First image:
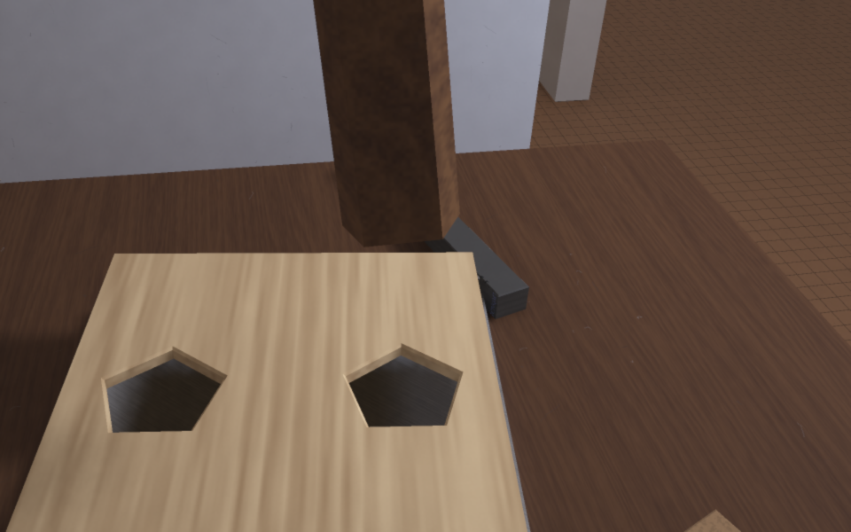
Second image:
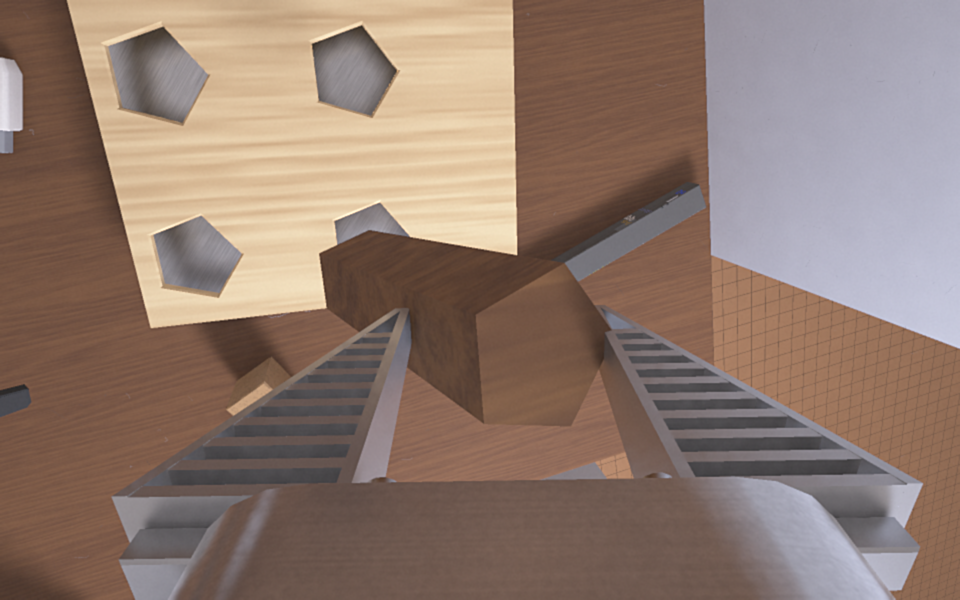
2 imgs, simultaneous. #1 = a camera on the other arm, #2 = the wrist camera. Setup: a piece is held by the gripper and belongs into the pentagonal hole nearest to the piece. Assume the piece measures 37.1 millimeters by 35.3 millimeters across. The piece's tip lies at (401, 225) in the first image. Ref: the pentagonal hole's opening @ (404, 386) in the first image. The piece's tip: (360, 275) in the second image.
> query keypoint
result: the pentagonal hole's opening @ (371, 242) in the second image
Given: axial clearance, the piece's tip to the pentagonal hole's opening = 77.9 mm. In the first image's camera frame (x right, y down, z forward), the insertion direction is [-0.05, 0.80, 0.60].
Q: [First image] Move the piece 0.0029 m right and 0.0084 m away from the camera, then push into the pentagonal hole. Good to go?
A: No. Swing the piece's back end 8° right and 15° towards the camera, pivoting on its tip. Then make that move, and slide it straight in.
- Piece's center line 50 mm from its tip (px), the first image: (384, 60)
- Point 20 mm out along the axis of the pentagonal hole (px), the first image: (405, 347)
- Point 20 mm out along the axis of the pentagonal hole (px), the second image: (373, 250)
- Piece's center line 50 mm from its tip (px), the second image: (402, 293)
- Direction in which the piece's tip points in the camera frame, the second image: [-0.49, -0.16, 0.86]
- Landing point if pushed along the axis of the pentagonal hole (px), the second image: (355, 237)
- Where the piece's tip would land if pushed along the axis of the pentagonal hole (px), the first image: (395, 403)

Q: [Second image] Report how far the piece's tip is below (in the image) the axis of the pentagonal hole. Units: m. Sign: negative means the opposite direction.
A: -0.0032

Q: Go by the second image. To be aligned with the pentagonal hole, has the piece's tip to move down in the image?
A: Yes
